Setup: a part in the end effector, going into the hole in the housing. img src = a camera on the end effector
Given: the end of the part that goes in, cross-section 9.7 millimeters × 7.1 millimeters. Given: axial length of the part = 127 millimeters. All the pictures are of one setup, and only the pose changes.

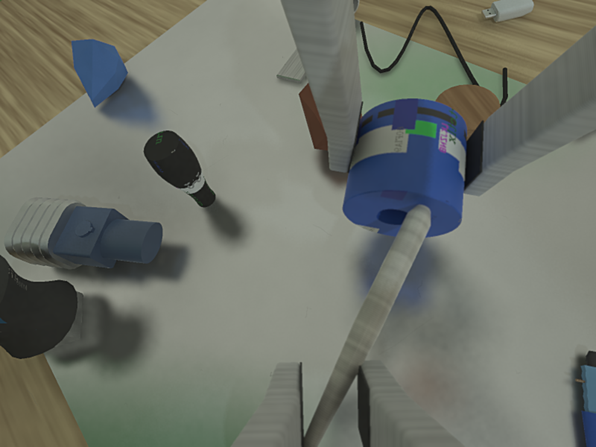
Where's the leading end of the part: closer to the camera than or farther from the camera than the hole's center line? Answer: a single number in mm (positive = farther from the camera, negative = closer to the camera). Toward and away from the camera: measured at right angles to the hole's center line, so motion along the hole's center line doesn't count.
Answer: -12.8
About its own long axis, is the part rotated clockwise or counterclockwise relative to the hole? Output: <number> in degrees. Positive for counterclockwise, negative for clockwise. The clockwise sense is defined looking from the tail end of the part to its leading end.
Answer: 31
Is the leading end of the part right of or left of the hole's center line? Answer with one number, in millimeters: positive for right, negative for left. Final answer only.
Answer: 9.7
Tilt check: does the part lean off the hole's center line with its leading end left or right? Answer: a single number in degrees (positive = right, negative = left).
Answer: 18
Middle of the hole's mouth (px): [393, 217]

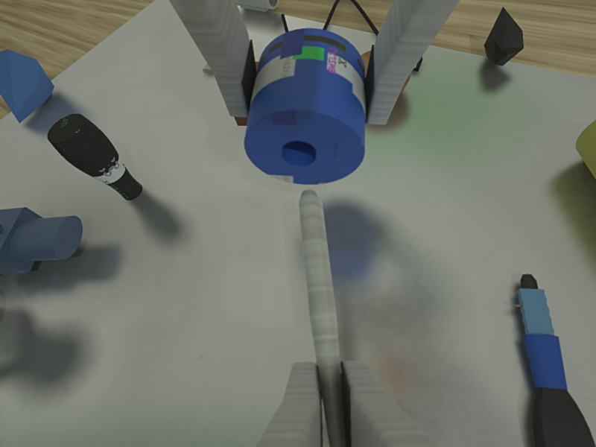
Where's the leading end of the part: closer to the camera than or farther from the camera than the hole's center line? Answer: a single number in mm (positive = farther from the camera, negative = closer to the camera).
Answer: 5.3
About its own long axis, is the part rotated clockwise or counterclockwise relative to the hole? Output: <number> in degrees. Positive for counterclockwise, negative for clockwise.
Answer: 30
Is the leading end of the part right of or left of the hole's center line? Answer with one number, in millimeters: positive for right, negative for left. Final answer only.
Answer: 4.8
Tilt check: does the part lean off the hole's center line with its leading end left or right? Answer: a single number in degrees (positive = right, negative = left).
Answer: -10
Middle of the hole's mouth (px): [299, 154]

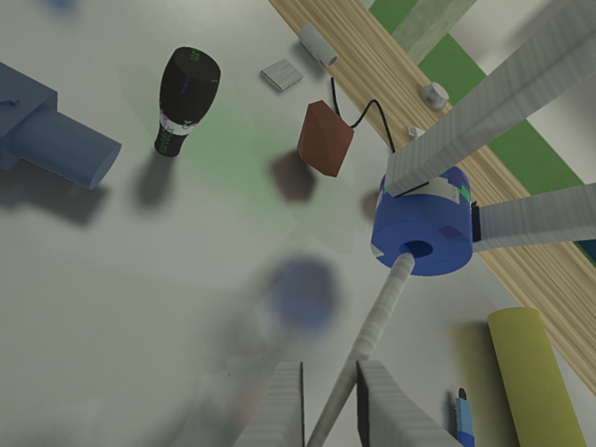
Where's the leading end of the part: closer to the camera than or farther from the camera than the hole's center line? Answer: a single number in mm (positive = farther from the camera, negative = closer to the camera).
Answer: -3.3
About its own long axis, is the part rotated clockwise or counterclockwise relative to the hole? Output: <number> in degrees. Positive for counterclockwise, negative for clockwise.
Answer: 32
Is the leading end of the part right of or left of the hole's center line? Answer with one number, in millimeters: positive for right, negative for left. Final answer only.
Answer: -3.1
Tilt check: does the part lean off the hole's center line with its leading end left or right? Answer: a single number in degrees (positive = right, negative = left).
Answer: 13
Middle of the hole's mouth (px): [415, 249]

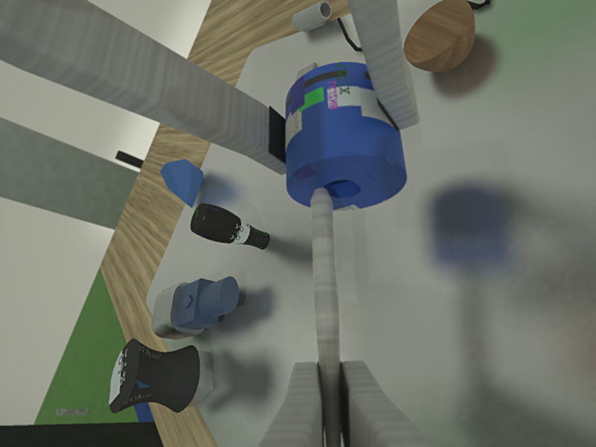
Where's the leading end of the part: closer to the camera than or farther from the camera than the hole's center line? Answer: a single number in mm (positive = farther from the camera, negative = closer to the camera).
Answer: -3.3
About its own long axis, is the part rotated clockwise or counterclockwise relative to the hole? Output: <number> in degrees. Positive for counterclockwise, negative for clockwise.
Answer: -18
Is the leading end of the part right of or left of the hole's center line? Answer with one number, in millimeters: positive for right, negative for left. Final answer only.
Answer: -7.5
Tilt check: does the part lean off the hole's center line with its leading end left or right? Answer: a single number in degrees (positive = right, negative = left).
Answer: 0
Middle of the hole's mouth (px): [342, 189]

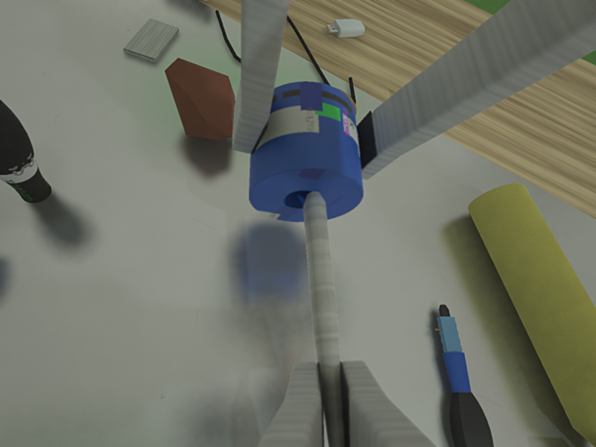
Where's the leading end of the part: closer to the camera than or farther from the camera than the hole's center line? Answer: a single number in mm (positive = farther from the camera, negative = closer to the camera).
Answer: -3.6
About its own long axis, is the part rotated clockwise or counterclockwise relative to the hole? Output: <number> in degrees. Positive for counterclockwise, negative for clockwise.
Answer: 6
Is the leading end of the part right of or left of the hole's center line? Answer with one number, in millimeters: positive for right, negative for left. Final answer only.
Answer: 4.5
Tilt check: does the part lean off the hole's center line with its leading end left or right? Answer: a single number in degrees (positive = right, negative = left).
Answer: -3
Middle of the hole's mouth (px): [301, 199]

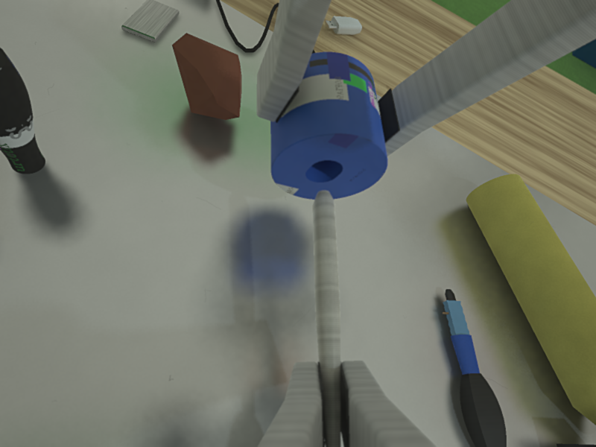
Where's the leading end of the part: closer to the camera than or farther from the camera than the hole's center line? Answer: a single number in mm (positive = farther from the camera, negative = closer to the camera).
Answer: 1.4
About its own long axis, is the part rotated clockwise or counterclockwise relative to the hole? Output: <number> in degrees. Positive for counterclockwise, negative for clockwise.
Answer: 17
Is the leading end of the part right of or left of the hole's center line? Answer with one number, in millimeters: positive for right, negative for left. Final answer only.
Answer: -1.0
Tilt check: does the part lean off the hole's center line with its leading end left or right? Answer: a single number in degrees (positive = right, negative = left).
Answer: 2
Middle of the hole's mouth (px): [323, 171]

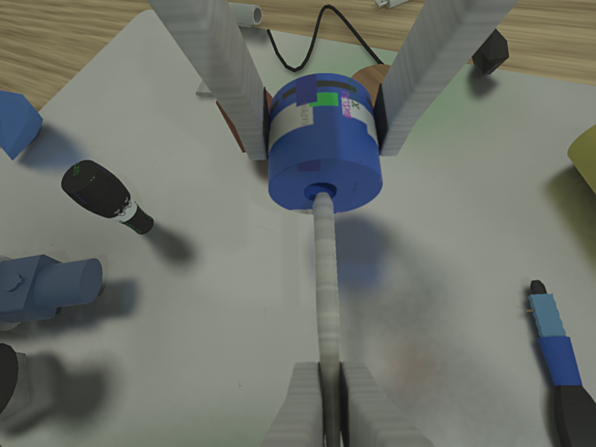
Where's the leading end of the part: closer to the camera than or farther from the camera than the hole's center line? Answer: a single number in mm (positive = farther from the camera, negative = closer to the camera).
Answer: -2.8
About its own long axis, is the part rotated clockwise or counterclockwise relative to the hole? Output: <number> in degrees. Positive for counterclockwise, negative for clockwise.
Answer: 0
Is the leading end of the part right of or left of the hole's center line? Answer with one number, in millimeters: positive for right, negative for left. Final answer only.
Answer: 0.7
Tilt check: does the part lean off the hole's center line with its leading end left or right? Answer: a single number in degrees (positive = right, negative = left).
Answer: 1
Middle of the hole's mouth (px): [320, 192]

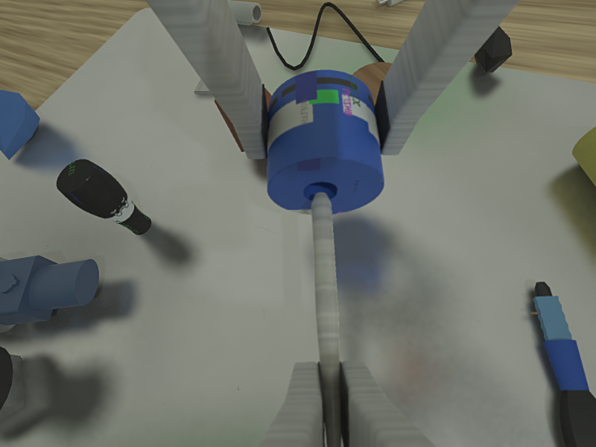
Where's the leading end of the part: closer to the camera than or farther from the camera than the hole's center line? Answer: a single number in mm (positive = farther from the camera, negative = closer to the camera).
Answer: 0.0
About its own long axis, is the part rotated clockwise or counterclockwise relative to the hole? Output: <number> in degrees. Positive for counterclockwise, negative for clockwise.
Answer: 0
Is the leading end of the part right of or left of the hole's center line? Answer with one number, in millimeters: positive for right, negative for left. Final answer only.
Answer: 0.0
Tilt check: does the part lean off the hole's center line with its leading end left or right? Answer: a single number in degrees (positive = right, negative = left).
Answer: 0
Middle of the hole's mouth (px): [320, 192]
